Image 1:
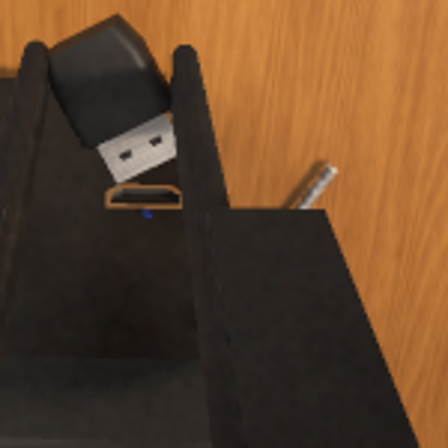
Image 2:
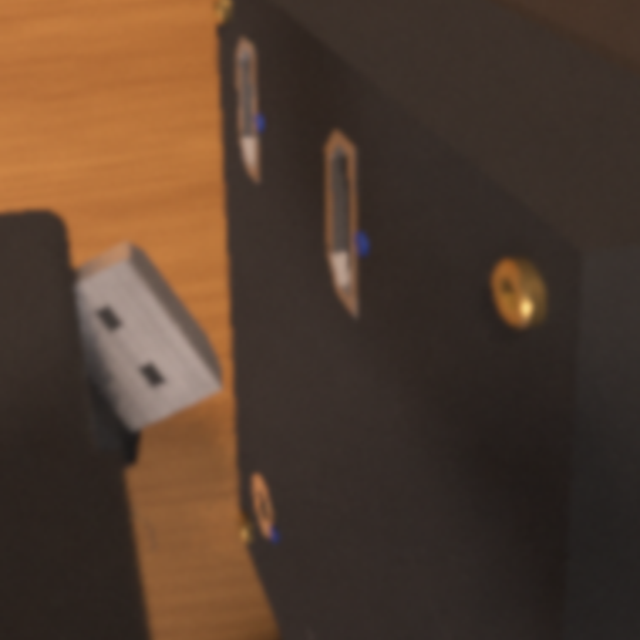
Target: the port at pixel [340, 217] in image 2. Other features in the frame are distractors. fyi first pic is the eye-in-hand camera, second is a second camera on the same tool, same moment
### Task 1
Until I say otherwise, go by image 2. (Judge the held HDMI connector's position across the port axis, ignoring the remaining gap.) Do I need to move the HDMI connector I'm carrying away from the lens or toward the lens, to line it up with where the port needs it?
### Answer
I need to move it away from the lens.

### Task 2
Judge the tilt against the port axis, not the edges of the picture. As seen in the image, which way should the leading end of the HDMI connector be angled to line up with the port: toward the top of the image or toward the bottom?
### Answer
bottom

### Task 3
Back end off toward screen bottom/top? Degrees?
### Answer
Toward screen bottom, 19°

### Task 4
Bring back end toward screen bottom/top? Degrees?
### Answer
Toward screen top, 19°

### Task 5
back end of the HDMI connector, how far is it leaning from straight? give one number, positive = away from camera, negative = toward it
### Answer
+27°

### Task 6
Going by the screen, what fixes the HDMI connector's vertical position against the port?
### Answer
Bring it higher

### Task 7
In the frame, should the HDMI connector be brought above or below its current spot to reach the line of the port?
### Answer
Above

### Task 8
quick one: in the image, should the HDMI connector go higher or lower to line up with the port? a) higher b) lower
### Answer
a
